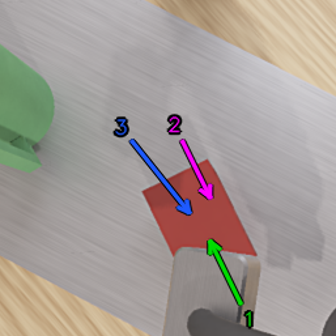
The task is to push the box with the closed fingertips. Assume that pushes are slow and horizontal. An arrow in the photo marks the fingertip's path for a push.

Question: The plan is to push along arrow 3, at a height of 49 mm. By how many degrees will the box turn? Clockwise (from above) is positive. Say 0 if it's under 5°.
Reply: 0
